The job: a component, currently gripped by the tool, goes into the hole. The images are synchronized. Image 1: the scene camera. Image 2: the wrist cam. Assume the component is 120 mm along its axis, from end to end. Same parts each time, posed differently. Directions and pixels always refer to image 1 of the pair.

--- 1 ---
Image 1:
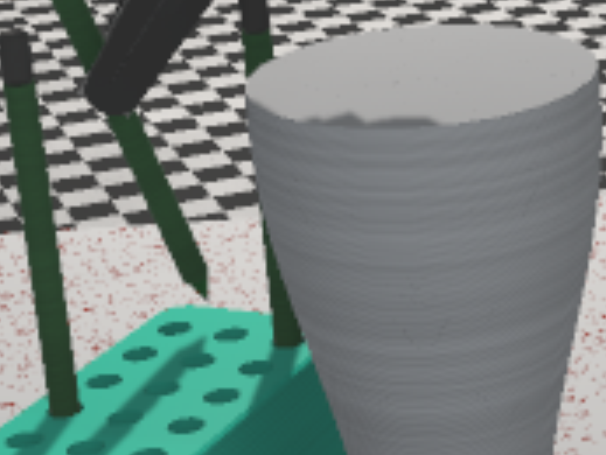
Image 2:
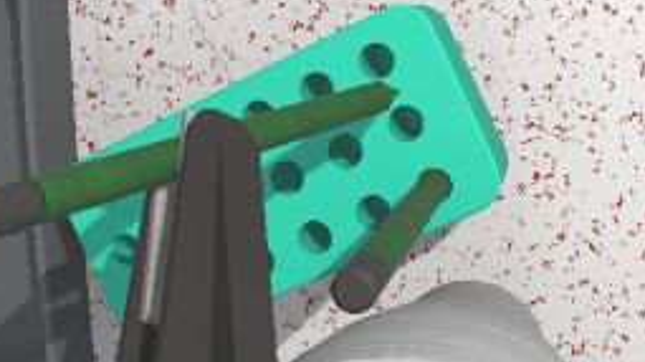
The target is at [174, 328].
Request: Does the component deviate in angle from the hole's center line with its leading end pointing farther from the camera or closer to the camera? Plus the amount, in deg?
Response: 15.0 deg farther
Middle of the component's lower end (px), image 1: [207, 301]
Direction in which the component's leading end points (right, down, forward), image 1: [0.22, 0.78, 0.59]

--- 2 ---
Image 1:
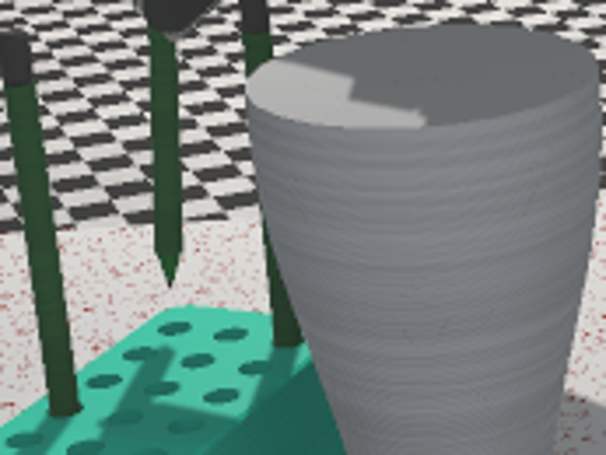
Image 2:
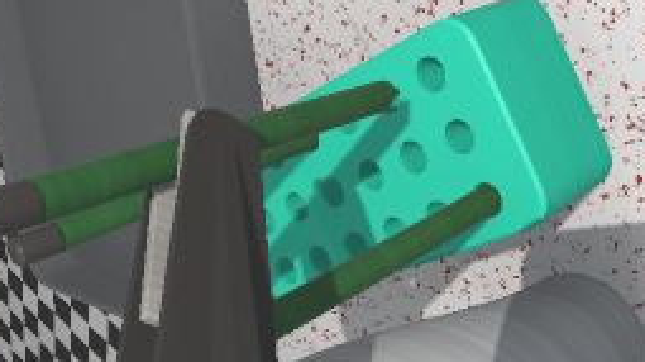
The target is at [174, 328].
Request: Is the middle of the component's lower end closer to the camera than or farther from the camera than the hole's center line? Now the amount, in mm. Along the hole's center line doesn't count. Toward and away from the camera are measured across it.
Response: 1.4 mm closer
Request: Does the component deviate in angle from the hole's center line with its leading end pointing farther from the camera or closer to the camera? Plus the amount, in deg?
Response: 10.1 deg closer
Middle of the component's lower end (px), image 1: [170, 288]
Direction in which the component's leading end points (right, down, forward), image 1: [0.00, 0.99, 0.14]
